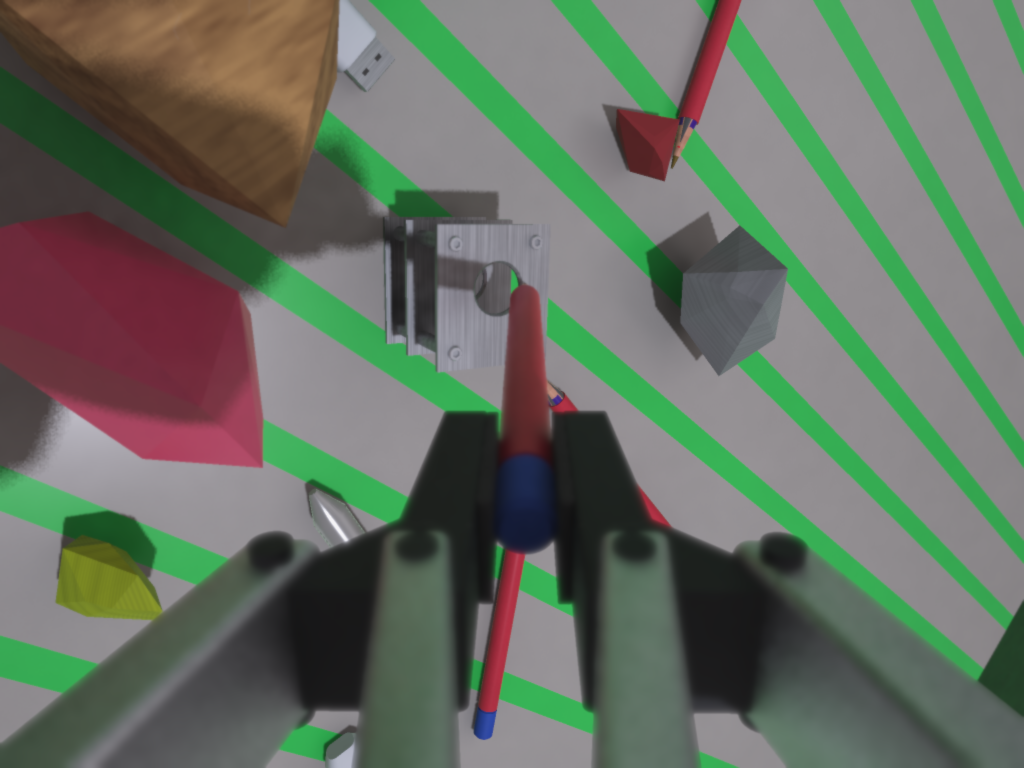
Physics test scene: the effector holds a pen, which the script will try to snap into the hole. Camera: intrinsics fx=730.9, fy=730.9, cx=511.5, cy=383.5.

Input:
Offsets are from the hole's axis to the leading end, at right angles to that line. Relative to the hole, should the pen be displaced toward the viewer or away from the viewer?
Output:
Toward the viewer
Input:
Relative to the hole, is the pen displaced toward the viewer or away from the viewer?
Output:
Away from the viewer
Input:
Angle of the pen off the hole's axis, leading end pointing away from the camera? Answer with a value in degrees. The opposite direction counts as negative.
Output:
28
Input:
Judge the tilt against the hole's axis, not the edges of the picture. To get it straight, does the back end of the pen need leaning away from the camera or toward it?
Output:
Away from the camera
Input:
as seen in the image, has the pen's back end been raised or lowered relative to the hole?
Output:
it's been lowered.
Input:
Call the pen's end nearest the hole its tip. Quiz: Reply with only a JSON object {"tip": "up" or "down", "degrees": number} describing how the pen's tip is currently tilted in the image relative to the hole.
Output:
{"tip": "up", "degrees": 13}
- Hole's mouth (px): [498, 289]
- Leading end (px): [524, 284]
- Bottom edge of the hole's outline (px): [492, 313]
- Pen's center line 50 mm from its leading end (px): [525, 328]
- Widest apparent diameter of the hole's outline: 51 px
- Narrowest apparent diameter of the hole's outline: 44 px
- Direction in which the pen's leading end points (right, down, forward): [0.02, -0.35, 0.94]
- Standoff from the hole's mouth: 0 mm
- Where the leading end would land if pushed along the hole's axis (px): [524, 283]
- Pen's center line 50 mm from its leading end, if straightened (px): [623, 309]
